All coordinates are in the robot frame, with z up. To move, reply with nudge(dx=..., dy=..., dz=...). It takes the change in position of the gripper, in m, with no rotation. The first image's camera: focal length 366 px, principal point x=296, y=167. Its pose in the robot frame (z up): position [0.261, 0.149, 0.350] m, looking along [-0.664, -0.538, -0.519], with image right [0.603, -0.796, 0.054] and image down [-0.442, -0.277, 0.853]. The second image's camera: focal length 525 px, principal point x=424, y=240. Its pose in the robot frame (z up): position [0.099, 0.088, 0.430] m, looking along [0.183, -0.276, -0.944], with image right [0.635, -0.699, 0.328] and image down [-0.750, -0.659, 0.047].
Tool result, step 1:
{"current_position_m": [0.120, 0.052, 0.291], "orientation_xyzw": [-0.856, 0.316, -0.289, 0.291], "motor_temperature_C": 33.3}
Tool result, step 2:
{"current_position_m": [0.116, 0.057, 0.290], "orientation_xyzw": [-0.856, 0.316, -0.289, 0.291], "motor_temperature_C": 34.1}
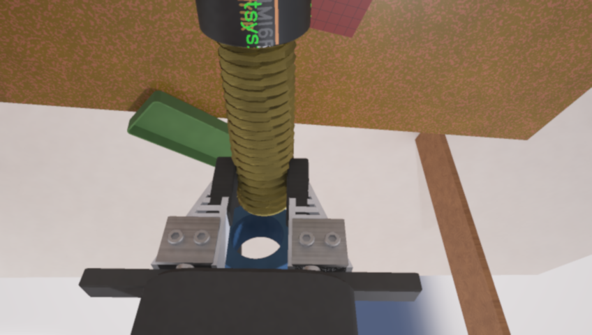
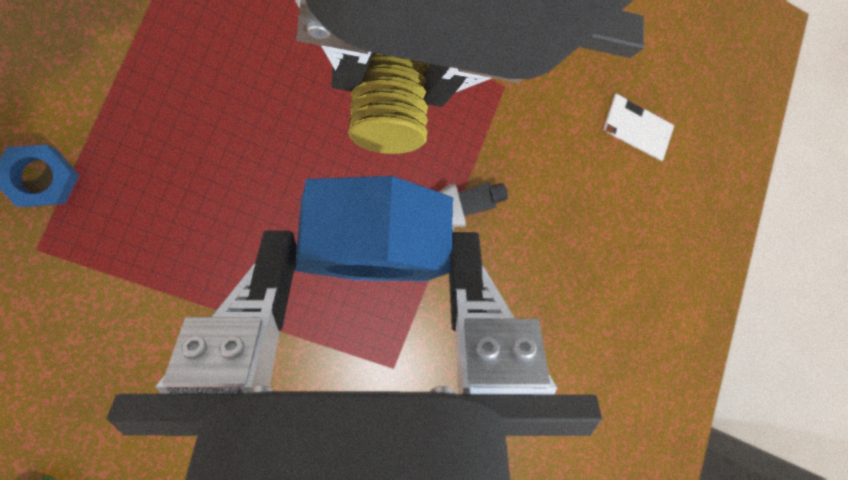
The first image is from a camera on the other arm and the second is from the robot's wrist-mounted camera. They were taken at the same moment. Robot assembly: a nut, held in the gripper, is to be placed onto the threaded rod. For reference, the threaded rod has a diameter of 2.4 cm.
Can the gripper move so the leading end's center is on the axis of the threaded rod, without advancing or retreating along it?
nudge(dx=0.002, dy=-0.004, dz=-0.005)

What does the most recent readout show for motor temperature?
34.1 C

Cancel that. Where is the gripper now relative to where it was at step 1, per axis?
[-0.004, 0.005, -0.001]
